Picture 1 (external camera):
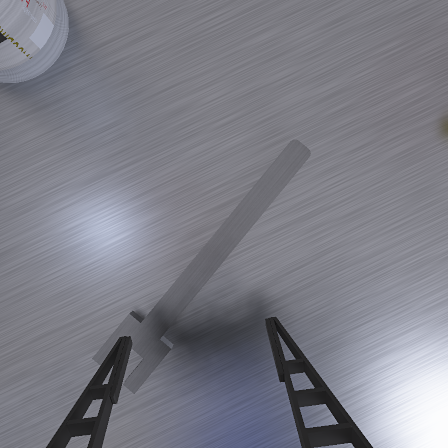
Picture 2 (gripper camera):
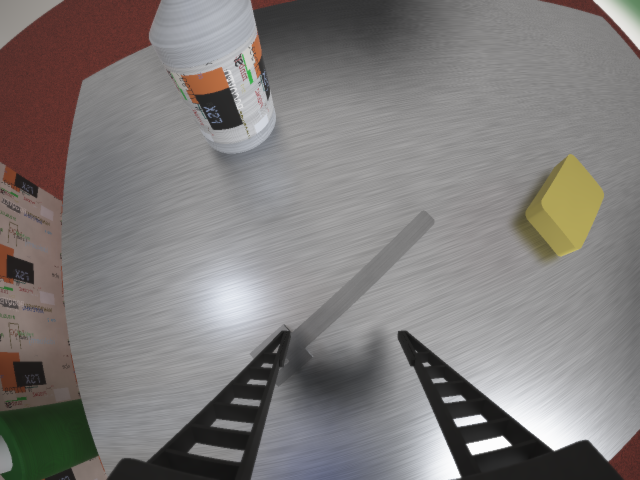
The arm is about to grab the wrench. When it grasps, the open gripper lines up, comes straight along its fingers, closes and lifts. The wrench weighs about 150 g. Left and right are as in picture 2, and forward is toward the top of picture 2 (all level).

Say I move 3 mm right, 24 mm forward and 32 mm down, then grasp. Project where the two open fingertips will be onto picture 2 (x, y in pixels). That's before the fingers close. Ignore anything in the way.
[301, 297] and [390, 297]

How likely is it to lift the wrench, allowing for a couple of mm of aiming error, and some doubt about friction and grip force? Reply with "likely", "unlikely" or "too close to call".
unlikely

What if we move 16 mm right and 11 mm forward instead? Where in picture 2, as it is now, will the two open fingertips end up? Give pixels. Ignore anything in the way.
[320, 315] and [424, 314]
